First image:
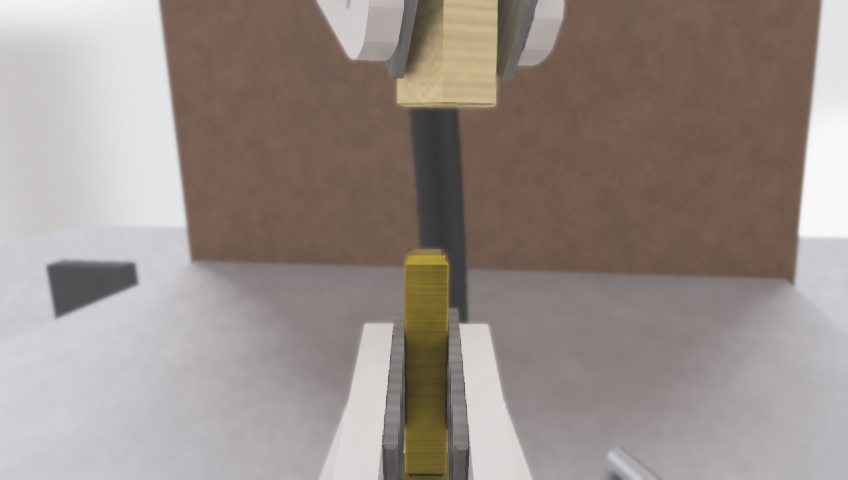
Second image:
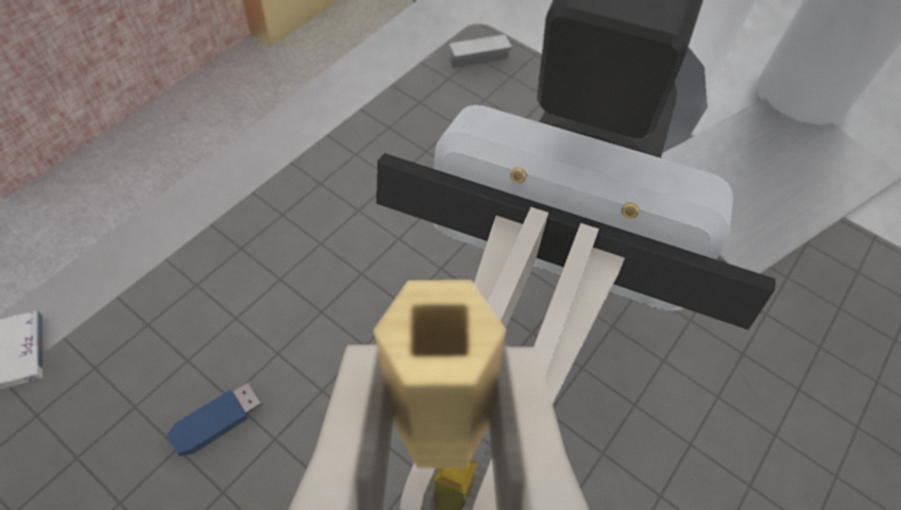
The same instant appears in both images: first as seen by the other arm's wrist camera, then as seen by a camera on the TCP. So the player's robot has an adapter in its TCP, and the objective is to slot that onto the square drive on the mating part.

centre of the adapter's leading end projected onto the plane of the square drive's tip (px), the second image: [441, 464]
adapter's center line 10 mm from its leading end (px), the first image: [449, 31]
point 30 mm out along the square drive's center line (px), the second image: [460, 412]
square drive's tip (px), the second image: [456, 469]
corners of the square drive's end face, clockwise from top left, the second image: [448, 451], [474, 461], [463, 488], [437, 477]
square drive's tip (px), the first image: [426, 252]
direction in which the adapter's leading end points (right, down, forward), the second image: [0.00, 0.54, 0.84]

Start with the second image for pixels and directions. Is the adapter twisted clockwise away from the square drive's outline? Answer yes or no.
No
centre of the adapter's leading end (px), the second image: [441, 426]
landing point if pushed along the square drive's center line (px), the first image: [446, 252]
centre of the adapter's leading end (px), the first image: [448, 106]
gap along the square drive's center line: 20.8 mm

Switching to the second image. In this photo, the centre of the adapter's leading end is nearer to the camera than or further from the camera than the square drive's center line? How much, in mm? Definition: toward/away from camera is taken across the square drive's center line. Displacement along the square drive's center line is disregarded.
0.8 mm further

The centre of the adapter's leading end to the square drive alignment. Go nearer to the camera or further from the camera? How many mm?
0.8 mm nearer

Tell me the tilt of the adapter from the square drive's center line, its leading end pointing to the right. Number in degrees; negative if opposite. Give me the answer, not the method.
1

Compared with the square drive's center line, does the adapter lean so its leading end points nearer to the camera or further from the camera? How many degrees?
1° further
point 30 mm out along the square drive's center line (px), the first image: [427, 37]

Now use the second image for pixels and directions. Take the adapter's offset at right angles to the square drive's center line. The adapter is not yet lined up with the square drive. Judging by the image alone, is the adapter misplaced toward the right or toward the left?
Toward the left

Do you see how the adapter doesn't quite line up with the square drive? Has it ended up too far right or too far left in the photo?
It's ended up too far left.

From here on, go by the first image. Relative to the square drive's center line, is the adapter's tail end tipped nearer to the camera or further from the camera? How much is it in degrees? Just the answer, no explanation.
1° further

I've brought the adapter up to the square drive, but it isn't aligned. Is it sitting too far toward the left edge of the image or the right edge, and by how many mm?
The right edge, 2.9 mm

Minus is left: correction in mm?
-2.9 mm
